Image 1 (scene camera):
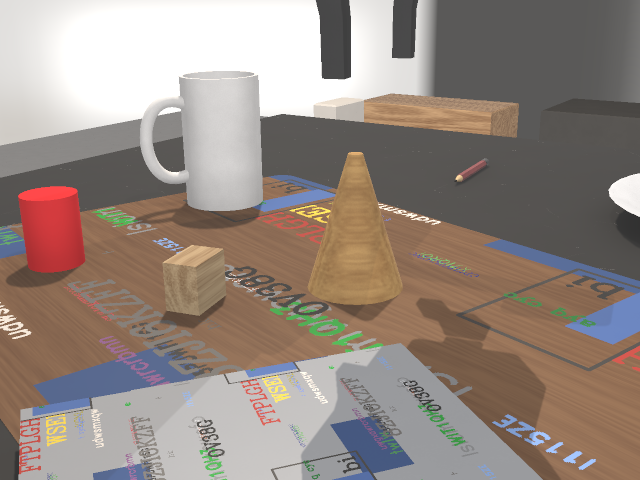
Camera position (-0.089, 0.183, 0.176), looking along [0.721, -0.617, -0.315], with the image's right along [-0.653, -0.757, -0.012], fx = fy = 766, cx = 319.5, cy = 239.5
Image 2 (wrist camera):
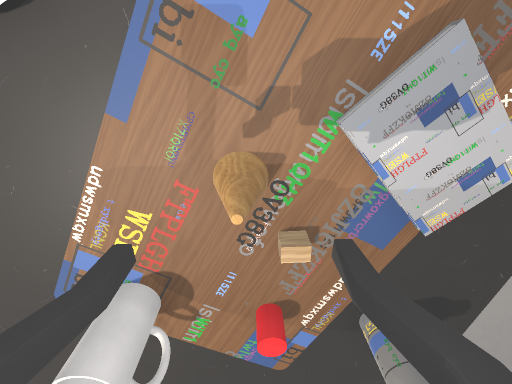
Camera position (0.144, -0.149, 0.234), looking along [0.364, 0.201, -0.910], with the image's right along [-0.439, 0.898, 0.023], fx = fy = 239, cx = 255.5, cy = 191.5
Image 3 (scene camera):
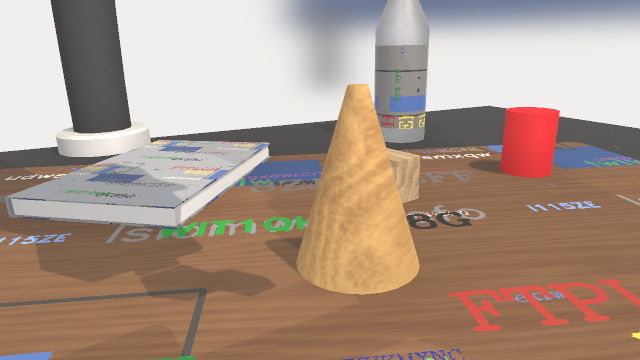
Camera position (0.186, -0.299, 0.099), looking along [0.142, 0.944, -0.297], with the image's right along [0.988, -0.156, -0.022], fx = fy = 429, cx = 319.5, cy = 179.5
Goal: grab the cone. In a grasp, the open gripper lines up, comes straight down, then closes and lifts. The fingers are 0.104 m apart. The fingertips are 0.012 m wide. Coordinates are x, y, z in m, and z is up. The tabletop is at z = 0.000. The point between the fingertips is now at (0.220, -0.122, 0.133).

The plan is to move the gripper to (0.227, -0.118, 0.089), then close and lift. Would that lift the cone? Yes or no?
No

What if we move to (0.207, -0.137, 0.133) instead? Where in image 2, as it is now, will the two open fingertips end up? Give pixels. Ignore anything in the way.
(109, 223) and (321, 218)

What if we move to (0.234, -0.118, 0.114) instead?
(147, 252) and (315, 248)

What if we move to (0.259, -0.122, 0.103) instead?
(138, 266) and (287, 263)

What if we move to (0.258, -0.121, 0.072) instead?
(156, 239) and (284, 236)

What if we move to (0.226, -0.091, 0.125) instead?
(189, 270) and (365, 266)

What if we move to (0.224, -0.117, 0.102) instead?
(161, 229) and (320, 226)

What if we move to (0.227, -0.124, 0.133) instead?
(126, 261) and (322, 256)
